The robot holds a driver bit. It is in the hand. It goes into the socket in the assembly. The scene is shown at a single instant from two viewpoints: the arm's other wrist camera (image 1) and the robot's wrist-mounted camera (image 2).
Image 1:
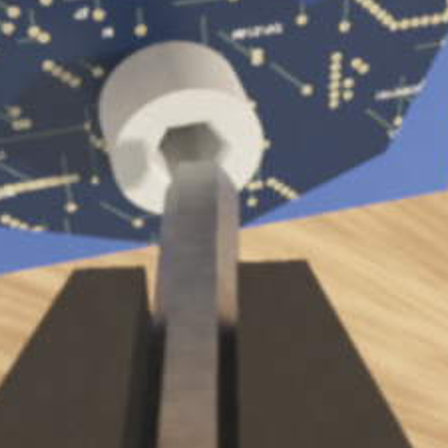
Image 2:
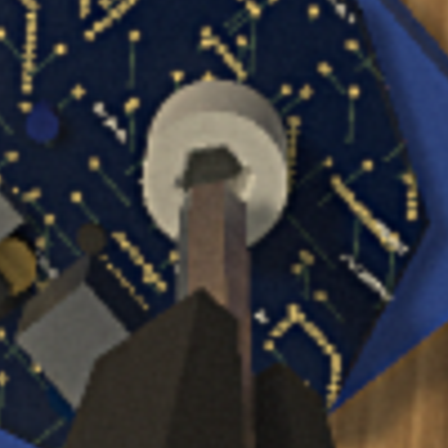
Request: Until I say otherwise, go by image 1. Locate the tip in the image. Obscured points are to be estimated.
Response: (201, 187)

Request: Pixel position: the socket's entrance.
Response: (188, 154)

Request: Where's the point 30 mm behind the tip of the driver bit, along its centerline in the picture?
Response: (193, 404)

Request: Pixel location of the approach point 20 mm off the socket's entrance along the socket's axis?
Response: (239, 289)

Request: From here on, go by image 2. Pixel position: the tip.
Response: (212, 205)

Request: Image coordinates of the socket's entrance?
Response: (214, 182)

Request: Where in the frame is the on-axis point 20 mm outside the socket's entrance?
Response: (207, 268)

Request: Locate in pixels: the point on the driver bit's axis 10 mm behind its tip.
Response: (212, 274)

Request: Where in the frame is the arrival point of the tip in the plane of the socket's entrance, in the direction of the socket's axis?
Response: (213, 182)

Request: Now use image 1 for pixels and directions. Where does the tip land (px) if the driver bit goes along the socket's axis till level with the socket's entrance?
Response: (188, 153)

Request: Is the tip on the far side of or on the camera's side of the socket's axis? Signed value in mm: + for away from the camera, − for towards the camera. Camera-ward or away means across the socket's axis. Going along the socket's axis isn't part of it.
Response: 0

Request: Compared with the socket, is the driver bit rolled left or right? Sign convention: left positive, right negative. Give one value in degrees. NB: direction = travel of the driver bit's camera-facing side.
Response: 0.0

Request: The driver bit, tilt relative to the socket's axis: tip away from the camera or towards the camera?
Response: away

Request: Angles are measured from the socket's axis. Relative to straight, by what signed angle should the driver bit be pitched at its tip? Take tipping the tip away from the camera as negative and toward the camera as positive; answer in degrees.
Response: +11.8°

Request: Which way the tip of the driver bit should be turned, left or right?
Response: It should be turned to the left.

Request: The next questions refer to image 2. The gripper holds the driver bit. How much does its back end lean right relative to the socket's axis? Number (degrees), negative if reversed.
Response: +3.6

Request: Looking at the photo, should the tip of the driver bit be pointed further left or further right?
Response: It should be pointed further right.
